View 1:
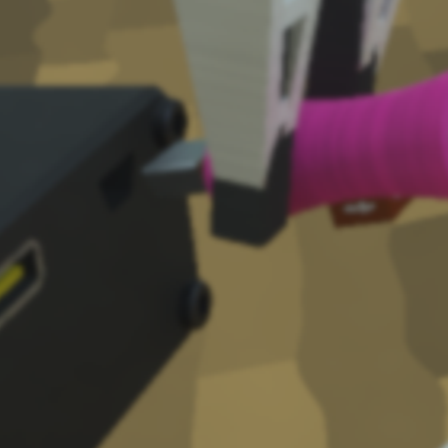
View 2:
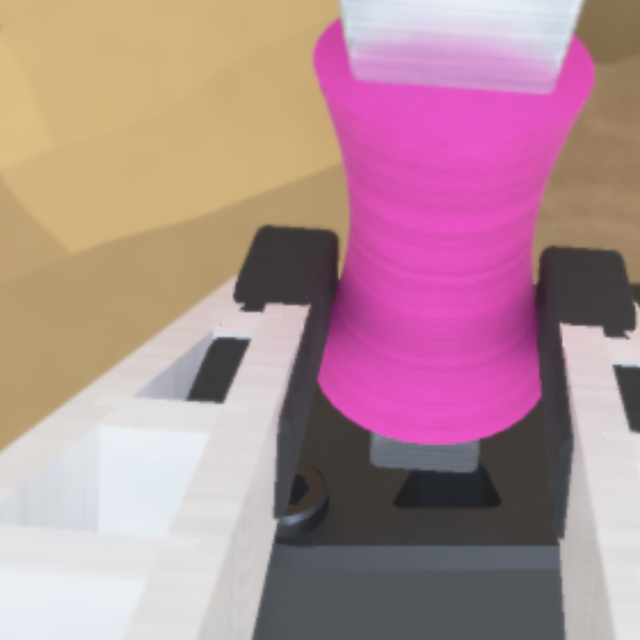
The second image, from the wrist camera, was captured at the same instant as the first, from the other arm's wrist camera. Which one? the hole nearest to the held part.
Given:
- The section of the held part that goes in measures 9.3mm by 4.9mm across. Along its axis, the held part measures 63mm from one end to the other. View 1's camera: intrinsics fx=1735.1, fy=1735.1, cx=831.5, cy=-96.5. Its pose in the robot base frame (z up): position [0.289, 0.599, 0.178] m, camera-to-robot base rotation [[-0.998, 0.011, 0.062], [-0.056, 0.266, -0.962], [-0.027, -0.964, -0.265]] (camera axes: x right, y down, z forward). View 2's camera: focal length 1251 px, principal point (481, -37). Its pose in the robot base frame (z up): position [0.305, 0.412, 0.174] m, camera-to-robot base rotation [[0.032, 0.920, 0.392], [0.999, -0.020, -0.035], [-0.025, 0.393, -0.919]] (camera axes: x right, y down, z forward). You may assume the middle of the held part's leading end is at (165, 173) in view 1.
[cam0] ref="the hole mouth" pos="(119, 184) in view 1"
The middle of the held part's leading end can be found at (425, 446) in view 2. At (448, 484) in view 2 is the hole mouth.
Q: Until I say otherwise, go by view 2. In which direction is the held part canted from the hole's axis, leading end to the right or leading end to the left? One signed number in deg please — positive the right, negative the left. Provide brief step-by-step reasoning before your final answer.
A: Leading end at (425, 446)
30 mm back along its center line: (444, 194)
If it were straight, that would be at (406, 151)
The difference has a component of 35.2 px to the right
At about 13.07 px/mm, that's 35.2 / 13.07 = 2.7 mm
Its rear end leans asin(2.7 / 30) = 5° that way, so its leading end points to the left
Final answer: -5
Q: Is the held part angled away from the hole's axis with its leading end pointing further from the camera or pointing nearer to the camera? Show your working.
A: Leading end at (425, 446)
30 mm back along its center line: (444, 194)
If it were straight, that would be at (406, 151)
The difference has a component of 38.7 px nearer to the camera
At about 7.11 px/mm, that's 38.7 / 7.11 = 5.4 mm
Its rear end leans asin(5.4 / 30) = 10° that way, so its leading end points further from the camera
Final answer: Further
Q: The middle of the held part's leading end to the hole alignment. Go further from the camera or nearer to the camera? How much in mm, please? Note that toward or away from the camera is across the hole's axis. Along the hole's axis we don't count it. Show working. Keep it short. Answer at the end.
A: View 2: leading end at (425, 446), hole at (448, 484)
View 1: leading end at (165, 173), hole at (119, 184)
Let g be the gap along the axis, d the offset away from view 2's camera, and s the offset to the right in view 2
s ≈ -1.8 mm
In view 2 it looks 3.3 mm out along the axis: 0.7 g + 0.71 d + 0.01 s = 3.3
In view 1 it looks -1.4 mm across the axis (down is positive): 0.86 d + 0.51 s = -1.4
Solving: g = 5.3 mm, d = -0.6 mm
Final answer: 0.6 mm further
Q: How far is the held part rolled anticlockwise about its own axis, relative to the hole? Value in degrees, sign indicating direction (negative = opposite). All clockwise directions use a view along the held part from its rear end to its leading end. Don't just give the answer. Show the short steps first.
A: Across its leading end, its midline runs from (373, 442) to (476, 449)
Matched to the hole, that would run from (373, 442) to (476, 449)
So it's rolled about 0°
Final answer: 0
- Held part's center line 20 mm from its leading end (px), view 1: (308, 154)
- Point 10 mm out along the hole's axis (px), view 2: (443, 397)
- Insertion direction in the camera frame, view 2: [0.03, 0.92, 0.39]
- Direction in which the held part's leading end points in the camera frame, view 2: [-0.07, 0.84, 0.54]
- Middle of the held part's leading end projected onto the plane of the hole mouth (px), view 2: (428, 491)
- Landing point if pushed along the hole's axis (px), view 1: (124, 173)
